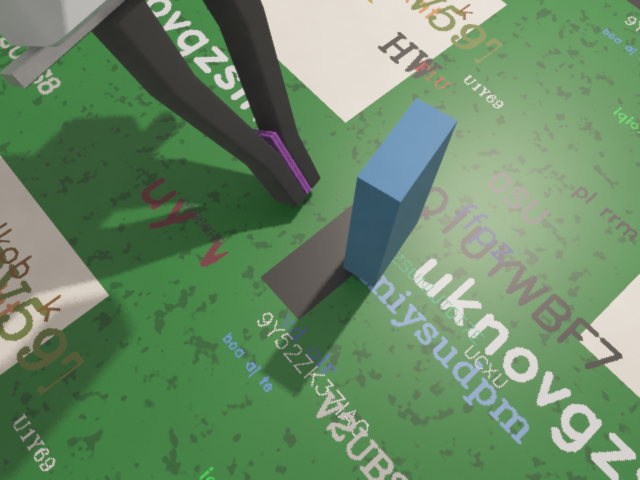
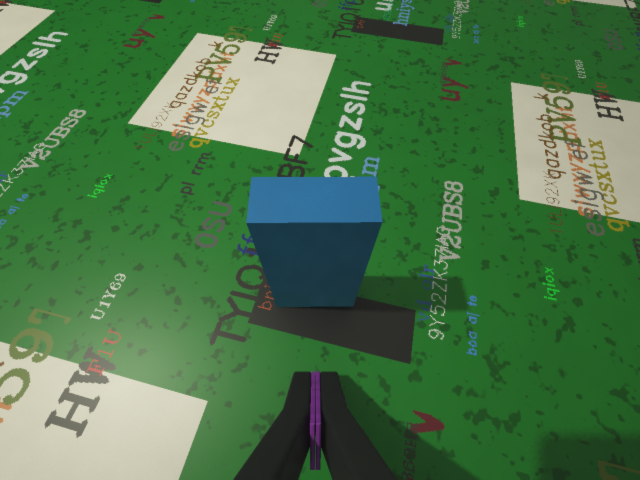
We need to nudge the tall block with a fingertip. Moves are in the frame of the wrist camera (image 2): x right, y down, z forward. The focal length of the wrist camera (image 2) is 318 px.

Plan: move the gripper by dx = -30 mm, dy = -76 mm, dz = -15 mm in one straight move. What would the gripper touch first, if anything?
The tall block
